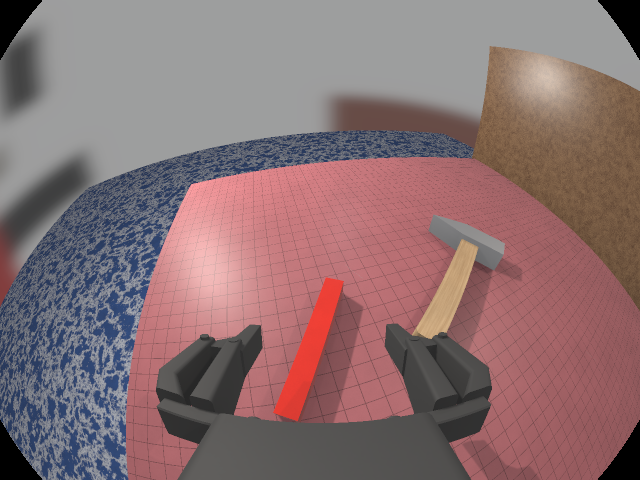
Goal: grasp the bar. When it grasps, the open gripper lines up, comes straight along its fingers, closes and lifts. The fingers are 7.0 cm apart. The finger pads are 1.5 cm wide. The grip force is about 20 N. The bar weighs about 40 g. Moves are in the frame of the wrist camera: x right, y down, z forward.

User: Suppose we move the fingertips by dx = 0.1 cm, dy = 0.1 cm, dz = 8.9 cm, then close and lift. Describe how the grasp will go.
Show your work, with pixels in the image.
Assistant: Open fingertips: (286, 299) and (360, 298)
Their height above the table: 1.1 cm
Way in: clear.
The fingers overlap it by 2.2 cm from their tips.
Width at the pads: 2.4 cm
Once gripped, the pads press on it head-on.
Weight: about 40 g
Center of mass: (314, 344)
The pads can hold that.
Answer: It's held firmly, and lifts cleanly.

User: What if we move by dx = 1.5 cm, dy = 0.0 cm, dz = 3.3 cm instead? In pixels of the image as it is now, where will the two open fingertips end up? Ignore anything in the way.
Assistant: (293, 318) and (392, 316)

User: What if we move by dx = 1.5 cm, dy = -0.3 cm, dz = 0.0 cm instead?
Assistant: (287, 333) and (410, 329)

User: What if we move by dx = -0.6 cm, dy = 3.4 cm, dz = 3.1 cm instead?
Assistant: (267, 359) and (363, 360)

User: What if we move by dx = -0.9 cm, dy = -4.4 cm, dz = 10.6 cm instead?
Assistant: (277, 250) and (347, 250)
